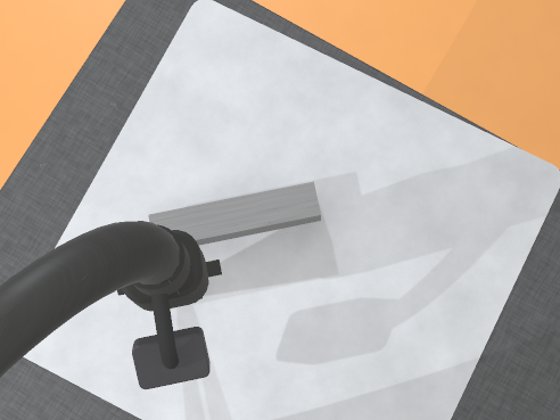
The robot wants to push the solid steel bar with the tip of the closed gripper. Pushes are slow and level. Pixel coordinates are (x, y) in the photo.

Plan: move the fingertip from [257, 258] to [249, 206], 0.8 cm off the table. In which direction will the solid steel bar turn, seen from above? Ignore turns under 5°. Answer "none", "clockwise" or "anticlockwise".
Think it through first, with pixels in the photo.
In the photo, it goes mostly up.
The center of mass is at [235, 217].
The push's line passes right of the center of mass.
Pushing up, right of the center of mass, turns it counterclockwise.
Answer: anticlockwise
